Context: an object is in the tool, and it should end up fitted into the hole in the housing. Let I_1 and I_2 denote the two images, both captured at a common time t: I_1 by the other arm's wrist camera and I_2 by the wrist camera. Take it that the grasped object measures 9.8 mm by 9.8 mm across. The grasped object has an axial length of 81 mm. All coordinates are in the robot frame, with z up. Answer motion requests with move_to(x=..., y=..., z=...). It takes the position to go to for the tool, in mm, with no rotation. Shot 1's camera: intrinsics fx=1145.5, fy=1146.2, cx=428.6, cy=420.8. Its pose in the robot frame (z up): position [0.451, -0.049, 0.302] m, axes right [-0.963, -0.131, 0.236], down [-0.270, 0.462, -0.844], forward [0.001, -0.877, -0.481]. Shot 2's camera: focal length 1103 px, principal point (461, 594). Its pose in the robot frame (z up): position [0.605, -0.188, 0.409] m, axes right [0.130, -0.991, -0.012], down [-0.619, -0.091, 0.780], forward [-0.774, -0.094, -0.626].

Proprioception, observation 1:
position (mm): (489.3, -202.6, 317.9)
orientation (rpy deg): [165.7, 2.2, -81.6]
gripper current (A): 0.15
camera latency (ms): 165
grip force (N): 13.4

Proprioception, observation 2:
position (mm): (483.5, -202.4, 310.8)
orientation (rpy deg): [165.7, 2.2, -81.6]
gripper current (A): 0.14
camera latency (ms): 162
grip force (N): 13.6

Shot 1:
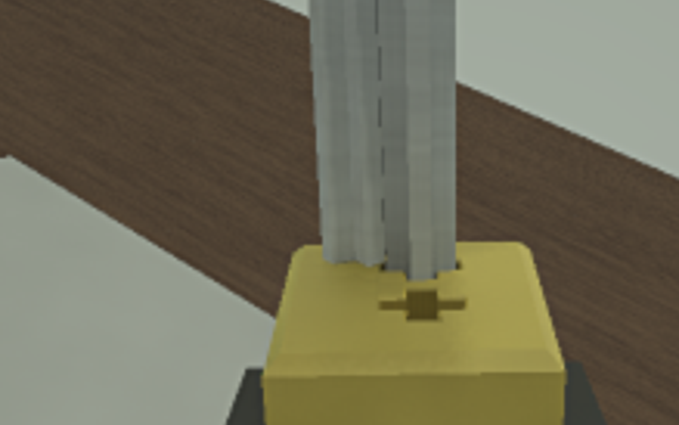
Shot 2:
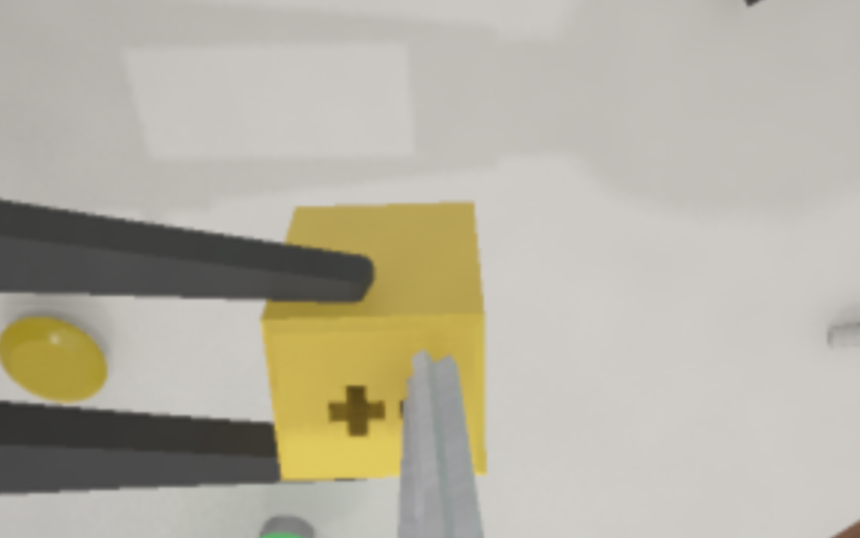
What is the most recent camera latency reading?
162 ms
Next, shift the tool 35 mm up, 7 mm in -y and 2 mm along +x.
move_to(x=485.5, y=-209.4, z=345.8)
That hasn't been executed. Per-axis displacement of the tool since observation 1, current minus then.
(-5.8, 0.2, -7.1)
